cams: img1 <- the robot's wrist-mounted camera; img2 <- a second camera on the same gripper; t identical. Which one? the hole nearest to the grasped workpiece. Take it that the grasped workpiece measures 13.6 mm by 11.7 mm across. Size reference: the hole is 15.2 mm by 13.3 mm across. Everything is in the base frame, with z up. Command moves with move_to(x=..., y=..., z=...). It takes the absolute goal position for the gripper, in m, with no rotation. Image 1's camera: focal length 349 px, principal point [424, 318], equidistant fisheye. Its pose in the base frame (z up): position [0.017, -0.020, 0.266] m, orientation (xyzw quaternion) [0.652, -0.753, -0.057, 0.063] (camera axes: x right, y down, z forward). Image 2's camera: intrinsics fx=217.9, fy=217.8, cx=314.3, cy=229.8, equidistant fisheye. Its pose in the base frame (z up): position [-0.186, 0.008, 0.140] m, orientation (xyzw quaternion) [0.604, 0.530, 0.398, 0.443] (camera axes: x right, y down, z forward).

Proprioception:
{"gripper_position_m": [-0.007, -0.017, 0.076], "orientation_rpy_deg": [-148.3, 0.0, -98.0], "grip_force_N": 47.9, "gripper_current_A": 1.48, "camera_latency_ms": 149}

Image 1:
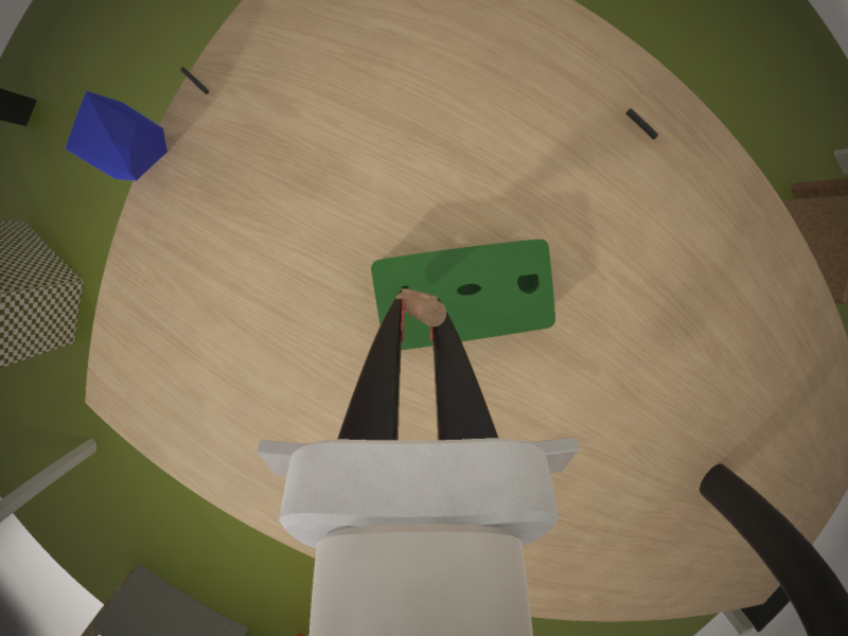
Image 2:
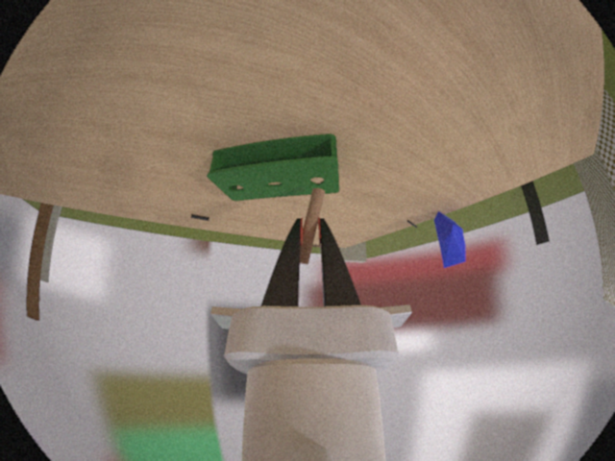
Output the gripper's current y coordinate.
-0.017
